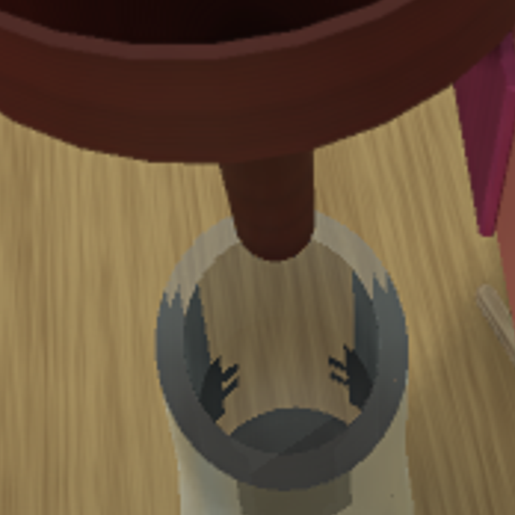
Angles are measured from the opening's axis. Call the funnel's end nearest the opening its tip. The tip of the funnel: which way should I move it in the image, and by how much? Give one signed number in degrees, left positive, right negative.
2°
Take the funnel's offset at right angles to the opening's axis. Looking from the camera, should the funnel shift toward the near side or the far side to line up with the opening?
Near side
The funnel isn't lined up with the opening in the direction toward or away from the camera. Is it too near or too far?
Too far
